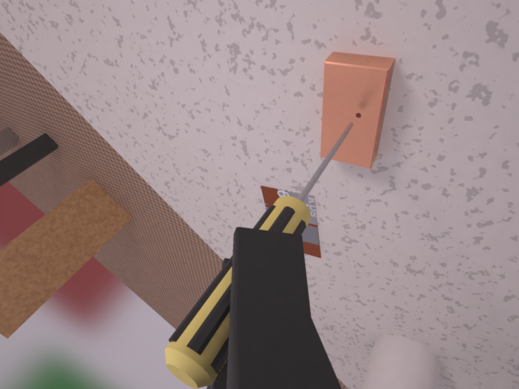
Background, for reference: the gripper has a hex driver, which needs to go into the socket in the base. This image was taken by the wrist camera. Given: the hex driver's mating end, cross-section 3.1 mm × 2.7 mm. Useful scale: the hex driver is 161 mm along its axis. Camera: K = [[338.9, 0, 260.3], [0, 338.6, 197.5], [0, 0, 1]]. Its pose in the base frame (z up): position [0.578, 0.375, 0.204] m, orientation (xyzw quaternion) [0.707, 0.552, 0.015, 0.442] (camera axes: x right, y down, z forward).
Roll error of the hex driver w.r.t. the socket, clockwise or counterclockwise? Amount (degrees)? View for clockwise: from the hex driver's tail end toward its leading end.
Can't tell exactly from this view: probably between 66° clockwise and 14° clockwise. A closer look or another angle would help.

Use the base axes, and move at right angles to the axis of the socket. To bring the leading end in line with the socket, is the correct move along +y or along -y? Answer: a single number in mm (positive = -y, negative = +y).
-0.9

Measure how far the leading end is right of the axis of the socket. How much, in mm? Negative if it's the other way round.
-1.0

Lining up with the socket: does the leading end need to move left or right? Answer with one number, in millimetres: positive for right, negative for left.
1.0

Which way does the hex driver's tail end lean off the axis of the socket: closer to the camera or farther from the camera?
Closer

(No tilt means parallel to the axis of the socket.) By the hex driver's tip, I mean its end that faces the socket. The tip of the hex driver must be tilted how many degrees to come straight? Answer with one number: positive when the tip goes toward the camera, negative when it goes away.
+4°

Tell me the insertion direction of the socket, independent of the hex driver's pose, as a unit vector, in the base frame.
[0.00, 0.00, -1.00]

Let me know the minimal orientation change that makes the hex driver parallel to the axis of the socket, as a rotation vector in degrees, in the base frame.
[1, 4, 0]

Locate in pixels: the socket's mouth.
(358, 115)

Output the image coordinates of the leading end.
(351, 124)

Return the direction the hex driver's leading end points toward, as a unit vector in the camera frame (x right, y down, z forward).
[0.47, -0.59, 0.66]

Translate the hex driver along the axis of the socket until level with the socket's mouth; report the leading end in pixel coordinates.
(356, 115)
